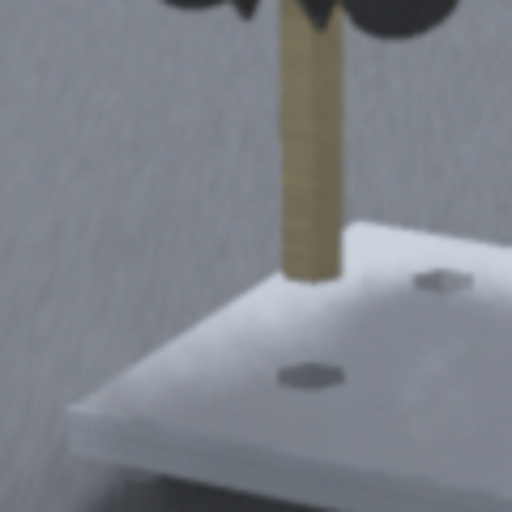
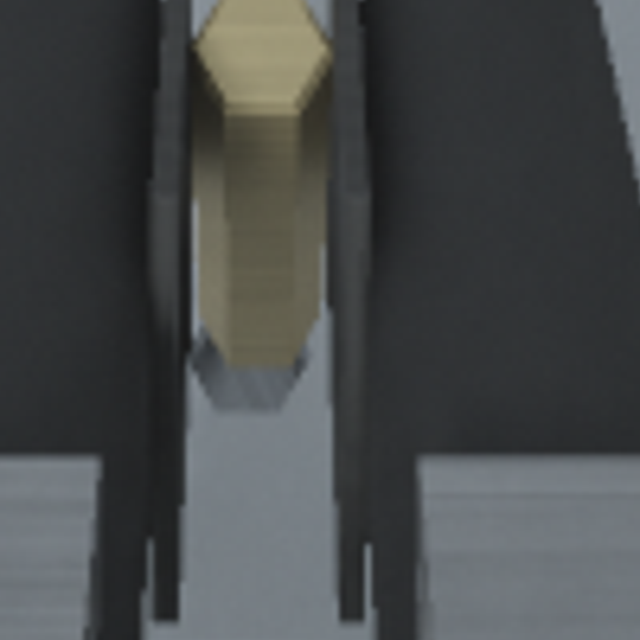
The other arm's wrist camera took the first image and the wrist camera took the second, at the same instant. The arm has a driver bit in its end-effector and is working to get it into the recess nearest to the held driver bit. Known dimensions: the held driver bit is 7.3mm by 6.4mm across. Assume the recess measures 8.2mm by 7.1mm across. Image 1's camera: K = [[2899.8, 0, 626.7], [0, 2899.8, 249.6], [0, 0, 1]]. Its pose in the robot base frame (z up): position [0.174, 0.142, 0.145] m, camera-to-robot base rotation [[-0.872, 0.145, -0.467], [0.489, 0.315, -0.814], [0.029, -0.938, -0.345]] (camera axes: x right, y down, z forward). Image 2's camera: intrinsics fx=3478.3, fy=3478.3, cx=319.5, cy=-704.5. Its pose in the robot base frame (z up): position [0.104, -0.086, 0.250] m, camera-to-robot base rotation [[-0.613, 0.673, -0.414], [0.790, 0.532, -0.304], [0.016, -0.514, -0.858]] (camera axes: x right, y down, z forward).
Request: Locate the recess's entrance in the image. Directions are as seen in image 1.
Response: (311, 376)
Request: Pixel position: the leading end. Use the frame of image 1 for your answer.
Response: (313, 274)
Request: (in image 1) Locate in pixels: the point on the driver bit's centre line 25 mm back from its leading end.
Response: (311, 44)
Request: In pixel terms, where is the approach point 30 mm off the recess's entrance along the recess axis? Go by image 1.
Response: (308, 106)
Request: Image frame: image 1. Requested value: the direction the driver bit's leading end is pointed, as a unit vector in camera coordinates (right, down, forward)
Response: [-0.03, 0.94, 0.35]
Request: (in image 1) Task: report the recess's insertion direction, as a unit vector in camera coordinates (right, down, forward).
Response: [-0.03, 0.94, 0.35]
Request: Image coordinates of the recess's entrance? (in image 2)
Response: (248, 354)
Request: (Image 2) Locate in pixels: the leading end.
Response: (260, 316)
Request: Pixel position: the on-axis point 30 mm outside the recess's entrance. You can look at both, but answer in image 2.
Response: (247, 220)
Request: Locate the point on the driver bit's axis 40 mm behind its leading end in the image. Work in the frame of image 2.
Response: (261, 110)
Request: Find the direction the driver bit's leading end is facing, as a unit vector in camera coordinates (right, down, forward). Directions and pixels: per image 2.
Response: [-0.02, 0.51, 0.86]
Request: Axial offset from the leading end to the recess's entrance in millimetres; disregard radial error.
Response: 12 mm
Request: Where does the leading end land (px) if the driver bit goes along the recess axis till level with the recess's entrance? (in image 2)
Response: (259, 365)
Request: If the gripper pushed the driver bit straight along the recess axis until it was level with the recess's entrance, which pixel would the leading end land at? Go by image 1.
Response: (314, 379)
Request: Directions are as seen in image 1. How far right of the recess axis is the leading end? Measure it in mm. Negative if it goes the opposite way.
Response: 0
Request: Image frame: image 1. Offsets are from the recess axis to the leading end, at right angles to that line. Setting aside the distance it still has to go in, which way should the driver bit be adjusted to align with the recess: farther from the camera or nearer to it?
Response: Farther
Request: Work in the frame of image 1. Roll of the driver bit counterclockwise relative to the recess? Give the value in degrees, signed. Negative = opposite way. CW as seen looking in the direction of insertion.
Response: 0
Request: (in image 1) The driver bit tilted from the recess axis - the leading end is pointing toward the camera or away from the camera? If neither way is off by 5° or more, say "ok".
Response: ok
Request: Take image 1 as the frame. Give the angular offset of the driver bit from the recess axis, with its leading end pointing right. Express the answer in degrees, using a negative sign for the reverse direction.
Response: 0
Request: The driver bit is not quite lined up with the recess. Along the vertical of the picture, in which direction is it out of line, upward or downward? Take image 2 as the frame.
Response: Downward
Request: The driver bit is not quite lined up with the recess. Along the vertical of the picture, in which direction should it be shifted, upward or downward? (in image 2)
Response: Upward
